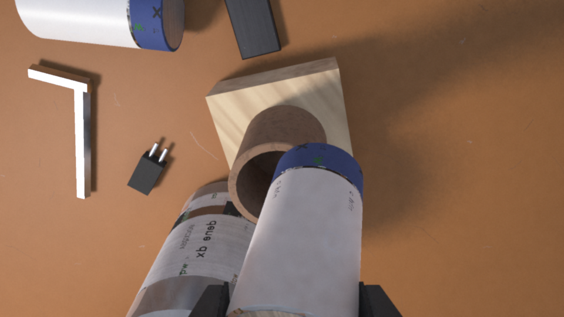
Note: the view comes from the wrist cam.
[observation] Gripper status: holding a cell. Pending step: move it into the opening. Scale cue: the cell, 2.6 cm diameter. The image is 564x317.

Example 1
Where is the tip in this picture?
[319, 177]
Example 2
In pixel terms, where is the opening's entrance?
[279, 189]
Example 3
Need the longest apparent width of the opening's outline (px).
87 px
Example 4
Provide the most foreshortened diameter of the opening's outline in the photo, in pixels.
73 px
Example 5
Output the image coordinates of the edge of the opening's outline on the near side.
[280, 150]
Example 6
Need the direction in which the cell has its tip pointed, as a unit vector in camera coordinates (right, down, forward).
[0.20, -0.60, 0.78]
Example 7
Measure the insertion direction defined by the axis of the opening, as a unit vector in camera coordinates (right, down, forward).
[0.07, -0.47, 0.88]
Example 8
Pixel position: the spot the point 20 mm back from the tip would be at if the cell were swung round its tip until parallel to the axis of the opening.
[320, 218]
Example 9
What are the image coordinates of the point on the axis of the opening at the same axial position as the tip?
[278, 197]
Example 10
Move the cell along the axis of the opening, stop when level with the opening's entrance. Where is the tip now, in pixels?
[318, 170]
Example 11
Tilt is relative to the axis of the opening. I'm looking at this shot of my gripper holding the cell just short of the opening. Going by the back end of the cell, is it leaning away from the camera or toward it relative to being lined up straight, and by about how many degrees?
Away from the camera, 10°
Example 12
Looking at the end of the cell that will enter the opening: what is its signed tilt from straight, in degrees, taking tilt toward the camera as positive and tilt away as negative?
10°
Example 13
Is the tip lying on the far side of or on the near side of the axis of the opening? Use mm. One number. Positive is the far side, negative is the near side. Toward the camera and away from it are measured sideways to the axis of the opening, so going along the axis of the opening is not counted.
-7.8
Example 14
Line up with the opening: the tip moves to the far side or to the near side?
far side
